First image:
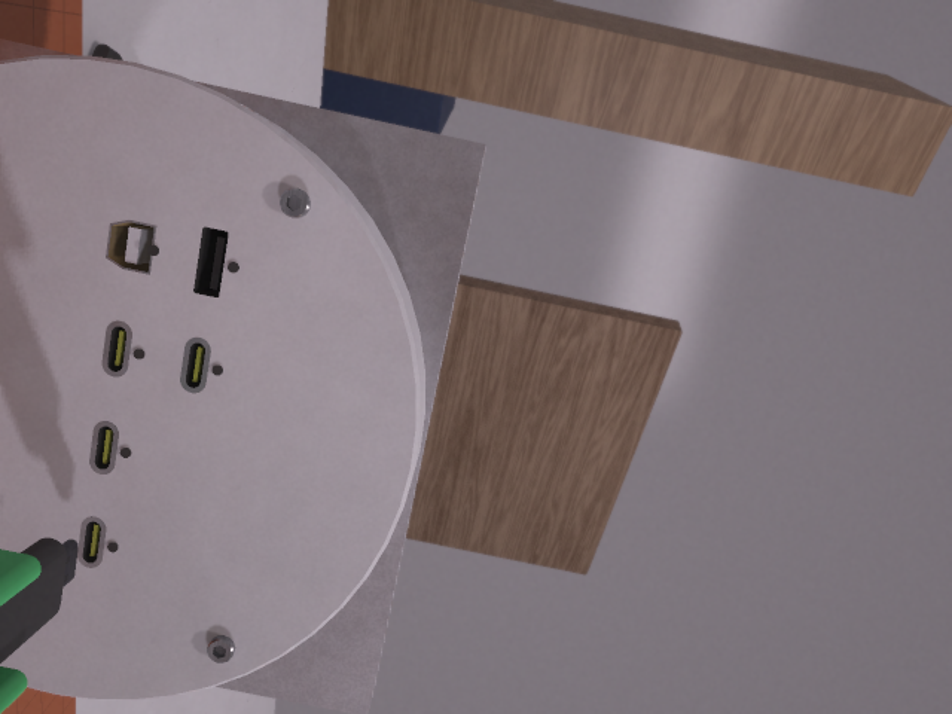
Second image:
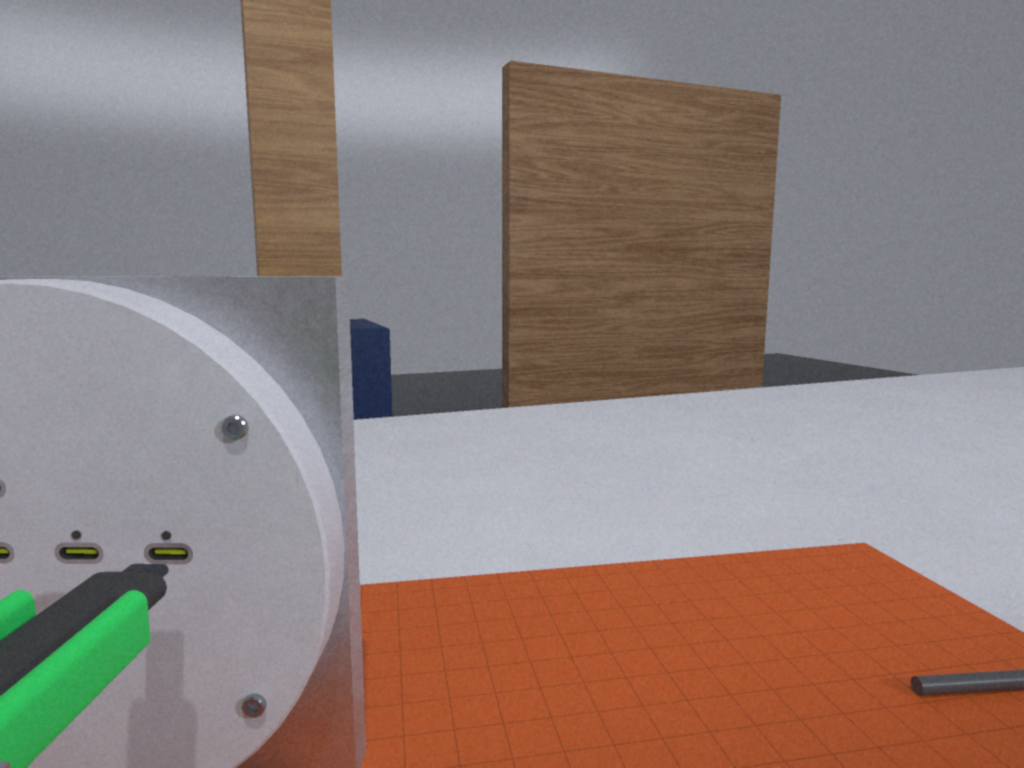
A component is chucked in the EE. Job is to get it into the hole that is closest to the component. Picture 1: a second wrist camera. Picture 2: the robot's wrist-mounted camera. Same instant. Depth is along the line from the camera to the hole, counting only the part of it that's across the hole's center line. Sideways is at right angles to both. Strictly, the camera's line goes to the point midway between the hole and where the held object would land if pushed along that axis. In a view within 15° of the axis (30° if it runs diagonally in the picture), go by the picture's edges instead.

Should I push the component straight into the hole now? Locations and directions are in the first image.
Yes. It's lined up and straight, so push it straight in.

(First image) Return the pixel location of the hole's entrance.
(91, 542)

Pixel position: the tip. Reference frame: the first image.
(70, 559)

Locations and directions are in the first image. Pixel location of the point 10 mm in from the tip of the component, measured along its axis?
(38, 585)

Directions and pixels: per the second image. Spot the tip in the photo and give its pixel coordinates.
(149, 568)

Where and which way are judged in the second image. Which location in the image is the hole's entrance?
(168, 553)

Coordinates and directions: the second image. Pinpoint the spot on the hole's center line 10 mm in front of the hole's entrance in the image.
(142, 574)

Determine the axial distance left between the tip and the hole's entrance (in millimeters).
7.5 mm

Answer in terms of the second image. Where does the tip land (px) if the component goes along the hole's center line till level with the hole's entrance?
(168, 553)

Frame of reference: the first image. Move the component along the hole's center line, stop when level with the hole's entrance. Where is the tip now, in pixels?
(92, 542)
